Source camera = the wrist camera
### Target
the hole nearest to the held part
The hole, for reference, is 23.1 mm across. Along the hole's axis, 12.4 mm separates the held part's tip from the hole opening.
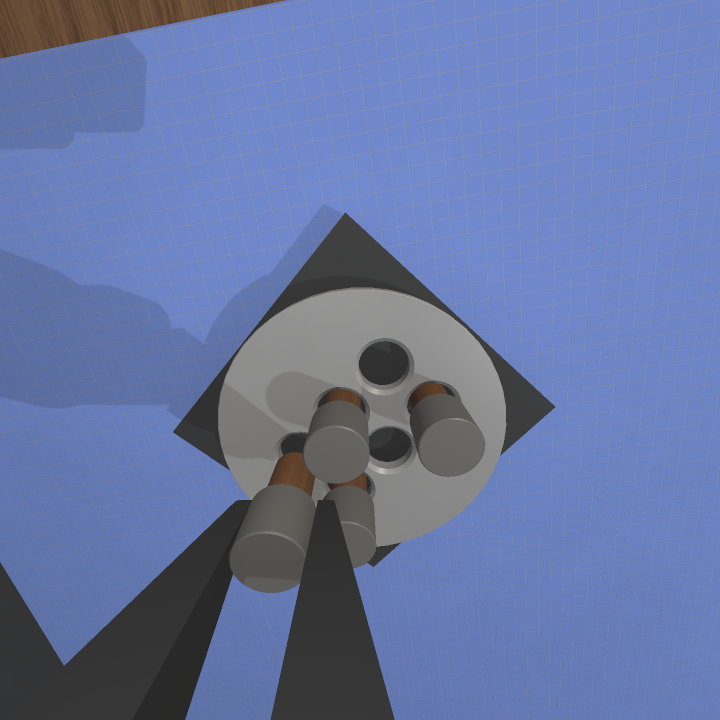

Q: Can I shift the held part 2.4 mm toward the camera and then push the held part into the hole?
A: No. That move goes the wrong way. Shift the held part 2.4 mm away from the camera. Then guide it straight in.
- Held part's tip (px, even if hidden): x=296, y=467
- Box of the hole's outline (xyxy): [277, 435, 325, 476]
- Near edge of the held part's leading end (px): x=300, y=454
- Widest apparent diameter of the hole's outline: 48 px
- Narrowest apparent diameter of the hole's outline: 41 px
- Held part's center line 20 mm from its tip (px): x=287, y=497
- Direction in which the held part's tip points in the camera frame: [0.00, -0.30, 0.95]
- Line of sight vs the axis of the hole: 34.4°
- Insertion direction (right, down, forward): [0.00, -0.30, 0.95]
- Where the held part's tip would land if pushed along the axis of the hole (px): x=301, y=451
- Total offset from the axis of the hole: 2.5 mm
